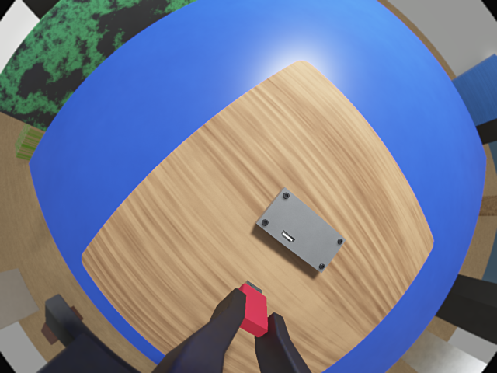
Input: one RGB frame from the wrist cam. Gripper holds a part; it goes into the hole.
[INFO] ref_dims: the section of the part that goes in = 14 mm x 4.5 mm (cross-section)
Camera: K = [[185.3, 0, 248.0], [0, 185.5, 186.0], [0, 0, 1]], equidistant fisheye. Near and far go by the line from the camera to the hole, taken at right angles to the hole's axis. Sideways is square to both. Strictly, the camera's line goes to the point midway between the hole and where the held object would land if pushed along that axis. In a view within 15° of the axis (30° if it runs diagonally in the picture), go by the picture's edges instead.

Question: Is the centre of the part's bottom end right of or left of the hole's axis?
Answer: left
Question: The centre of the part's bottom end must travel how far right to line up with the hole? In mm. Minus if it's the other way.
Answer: +45.2
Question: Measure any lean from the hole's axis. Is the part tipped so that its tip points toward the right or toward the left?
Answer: Its tip points toward the right.
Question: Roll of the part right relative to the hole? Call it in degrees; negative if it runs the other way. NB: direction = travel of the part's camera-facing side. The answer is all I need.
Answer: +1
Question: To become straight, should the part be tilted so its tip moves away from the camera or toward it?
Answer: It should be tilted so its tip moves away from the camera.
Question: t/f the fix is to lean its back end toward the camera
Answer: true
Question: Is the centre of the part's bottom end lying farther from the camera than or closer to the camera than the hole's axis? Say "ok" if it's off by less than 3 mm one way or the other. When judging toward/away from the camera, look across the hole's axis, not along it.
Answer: farther
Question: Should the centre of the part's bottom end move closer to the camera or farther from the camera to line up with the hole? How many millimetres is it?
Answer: closer, 10.0 mm
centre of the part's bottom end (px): (252, 286)
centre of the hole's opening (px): (287, 237)
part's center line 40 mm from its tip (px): (250, 322)
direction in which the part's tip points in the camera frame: [0.06, -0.03, 1.00]
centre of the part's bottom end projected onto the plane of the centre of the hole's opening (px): (249, 270)
